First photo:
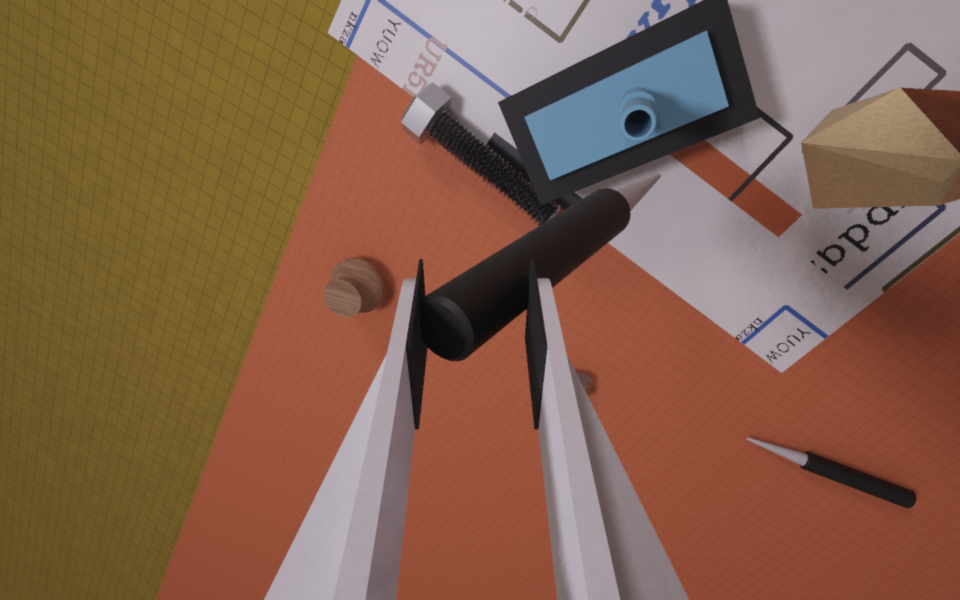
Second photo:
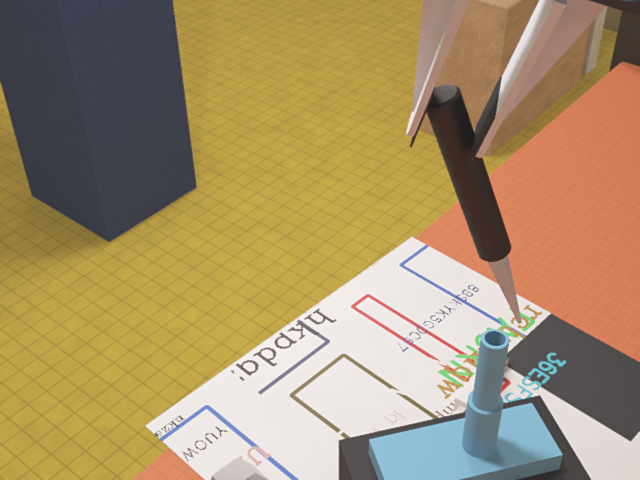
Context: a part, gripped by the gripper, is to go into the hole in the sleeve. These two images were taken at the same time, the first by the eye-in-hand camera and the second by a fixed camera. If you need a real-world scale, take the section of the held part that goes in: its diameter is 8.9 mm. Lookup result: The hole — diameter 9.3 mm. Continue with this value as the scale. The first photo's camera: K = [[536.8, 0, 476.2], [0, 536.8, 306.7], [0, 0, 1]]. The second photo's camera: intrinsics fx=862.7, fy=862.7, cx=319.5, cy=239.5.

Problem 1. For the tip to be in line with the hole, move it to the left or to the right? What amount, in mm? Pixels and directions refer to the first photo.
Left, 7.7 mm
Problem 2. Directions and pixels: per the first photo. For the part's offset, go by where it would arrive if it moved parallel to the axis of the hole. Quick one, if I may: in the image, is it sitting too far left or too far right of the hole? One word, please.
right
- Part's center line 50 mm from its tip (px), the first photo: (592, 222)
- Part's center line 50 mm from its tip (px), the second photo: (488, 232)
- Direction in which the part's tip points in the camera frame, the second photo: [0.37, 0.73, 0.58]
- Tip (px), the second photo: (519, 322)
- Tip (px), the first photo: (658, 176)
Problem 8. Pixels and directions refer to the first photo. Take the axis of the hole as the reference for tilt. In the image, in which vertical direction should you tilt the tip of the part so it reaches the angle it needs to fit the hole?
Down
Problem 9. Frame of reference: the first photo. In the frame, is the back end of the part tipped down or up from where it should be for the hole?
down
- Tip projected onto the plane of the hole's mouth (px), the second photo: (512, 362)
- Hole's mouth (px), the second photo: (495, 338)
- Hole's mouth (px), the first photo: (637, 123)
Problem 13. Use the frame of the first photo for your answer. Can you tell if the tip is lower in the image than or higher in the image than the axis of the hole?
Lower
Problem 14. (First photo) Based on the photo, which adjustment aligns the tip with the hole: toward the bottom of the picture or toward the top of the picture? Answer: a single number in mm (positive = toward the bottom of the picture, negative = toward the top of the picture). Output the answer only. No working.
-13.2
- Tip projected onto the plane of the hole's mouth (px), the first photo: (655, 162)
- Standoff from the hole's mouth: 23.8 mm
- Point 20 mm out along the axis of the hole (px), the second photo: (500, 305)
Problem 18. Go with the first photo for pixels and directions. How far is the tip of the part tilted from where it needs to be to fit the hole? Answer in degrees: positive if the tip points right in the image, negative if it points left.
+20°
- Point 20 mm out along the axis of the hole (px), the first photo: (638, 130)
